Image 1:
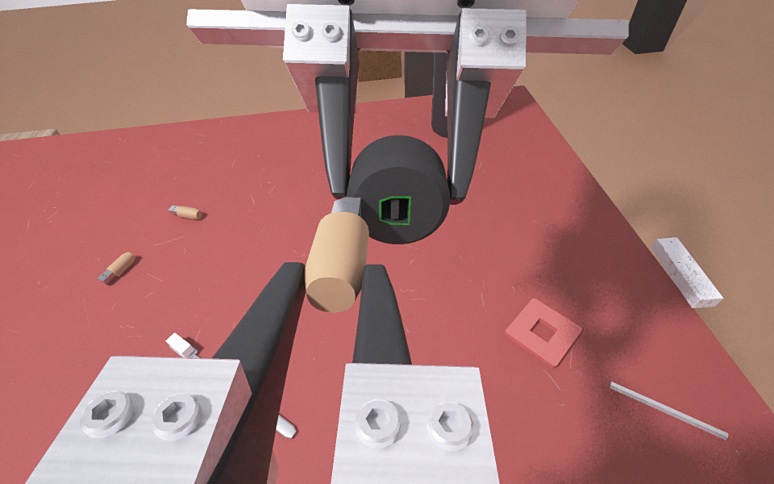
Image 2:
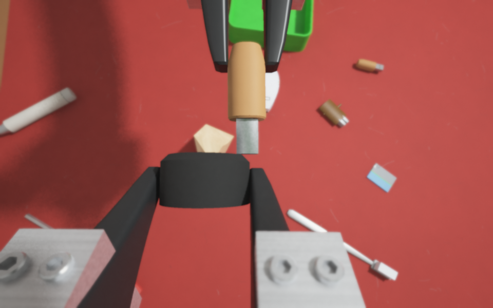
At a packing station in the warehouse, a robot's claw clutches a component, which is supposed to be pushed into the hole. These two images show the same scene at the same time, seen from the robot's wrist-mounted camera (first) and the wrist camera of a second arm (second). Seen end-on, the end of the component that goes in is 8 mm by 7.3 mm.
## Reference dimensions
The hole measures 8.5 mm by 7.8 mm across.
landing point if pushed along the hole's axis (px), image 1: (348, 208)
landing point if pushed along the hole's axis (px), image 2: (247, 155)
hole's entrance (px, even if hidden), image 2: (209, 155)

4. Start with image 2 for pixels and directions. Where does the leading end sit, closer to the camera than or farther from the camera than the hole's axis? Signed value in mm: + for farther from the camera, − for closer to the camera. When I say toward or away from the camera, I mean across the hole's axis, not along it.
-1.0
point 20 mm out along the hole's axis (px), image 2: (209, 99)
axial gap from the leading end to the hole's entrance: 0.5 mm

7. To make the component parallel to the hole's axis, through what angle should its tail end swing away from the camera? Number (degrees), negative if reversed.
4

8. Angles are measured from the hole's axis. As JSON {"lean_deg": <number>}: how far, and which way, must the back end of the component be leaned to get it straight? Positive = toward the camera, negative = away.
{"lean_deg": -4}
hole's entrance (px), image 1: (394, 210)
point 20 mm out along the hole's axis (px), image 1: (393, 255)
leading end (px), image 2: (247, 154)
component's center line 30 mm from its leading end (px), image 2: (246, 68)
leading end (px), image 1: (348, 209)
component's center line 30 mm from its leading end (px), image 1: (335, 274)
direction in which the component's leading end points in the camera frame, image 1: [0.02, -0.54, 0.84]
